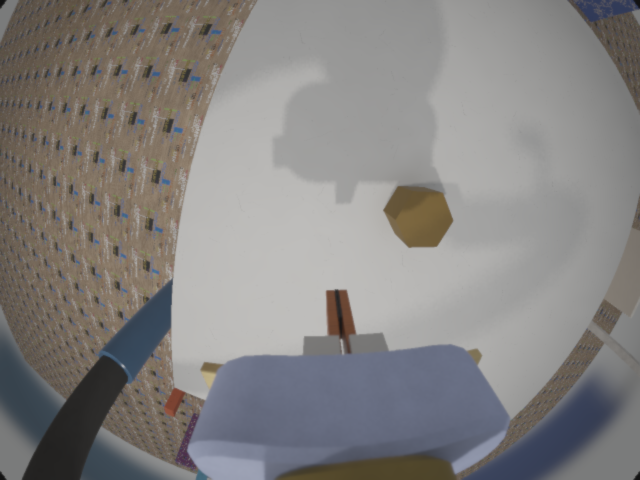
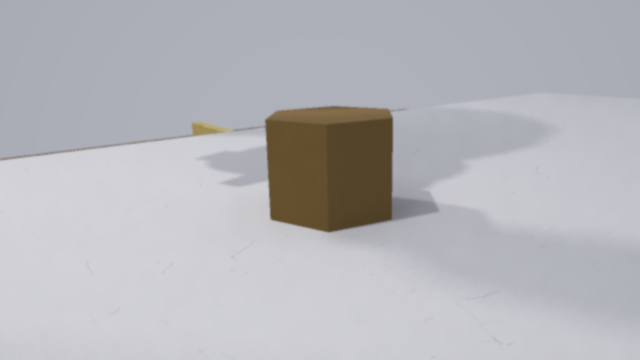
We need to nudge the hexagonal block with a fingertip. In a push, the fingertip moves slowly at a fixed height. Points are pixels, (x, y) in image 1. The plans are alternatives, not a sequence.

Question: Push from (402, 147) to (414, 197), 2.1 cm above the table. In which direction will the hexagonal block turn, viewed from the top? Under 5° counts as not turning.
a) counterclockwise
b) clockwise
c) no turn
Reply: c

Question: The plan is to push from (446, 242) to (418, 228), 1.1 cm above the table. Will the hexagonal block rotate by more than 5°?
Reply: Yes

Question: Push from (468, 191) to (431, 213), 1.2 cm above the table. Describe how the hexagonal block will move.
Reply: It slides, and turns clockwise by about 15° (seen from above).

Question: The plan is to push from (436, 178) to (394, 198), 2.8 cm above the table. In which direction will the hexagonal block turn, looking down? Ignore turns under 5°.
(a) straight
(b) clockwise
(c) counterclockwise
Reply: c

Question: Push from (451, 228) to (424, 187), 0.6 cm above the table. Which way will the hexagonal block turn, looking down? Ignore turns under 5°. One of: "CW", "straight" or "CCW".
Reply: CCW
